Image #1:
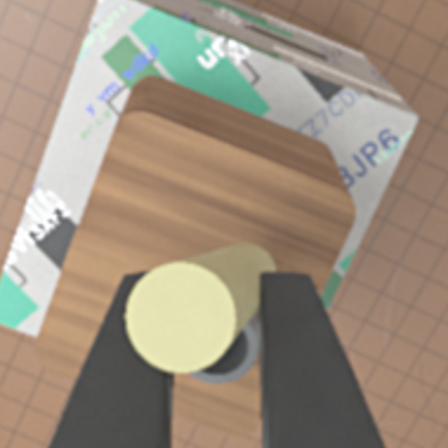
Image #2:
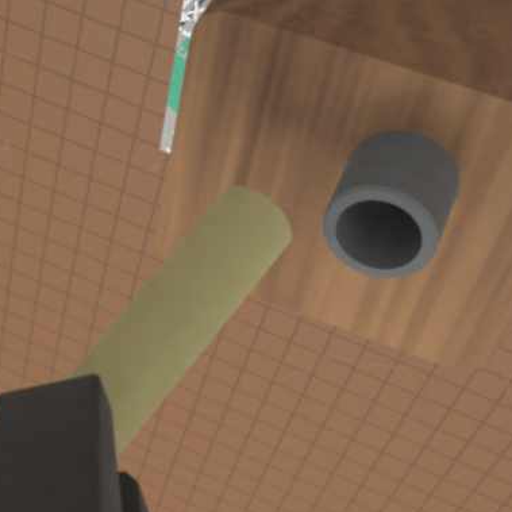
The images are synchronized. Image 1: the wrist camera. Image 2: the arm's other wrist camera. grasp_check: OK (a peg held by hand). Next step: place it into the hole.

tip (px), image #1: (244, 275)
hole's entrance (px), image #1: (217, 346)
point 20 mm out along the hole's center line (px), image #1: (217, 402)
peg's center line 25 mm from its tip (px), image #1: (229, 285)
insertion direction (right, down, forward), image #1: [0.00, -0.35, 0.94]
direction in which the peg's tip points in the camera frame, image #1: [0.11, -0.07, 0.99]
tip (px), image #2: (255, 218)
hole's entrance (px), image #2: (378, 235)
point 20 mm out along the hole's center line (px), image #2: (329, 353)
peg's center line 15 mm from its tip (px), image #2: (183, 306)
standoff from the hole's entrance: 2.9 mm
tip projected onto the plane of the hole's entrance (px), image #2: (263, 203)
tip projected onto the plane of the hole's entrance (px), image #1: (244, 268)

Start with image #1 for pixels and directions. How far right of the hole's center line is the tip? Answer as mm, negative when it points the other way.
4.7

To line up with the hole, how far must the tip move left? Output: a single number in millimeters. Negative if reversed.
4.7

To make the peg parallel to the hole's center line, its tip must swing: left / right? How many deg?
6° left

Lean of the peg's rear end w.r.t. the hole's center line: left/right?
left

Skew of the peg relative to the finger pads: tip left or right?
right

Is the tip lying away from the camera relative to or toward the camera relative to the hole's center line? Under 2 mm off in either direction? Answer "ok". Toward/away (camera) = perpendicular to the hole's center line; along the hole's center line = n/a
toward

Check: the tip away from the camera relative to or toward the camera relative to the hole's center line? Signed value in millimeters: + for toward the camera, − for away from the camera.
13.2

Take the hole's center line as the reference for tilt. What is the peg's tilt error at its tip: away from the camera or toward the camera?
The tip is off by 17° away from the camera.

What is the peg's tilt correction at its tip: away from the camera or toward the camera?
The tip needs 17° toward the camera.
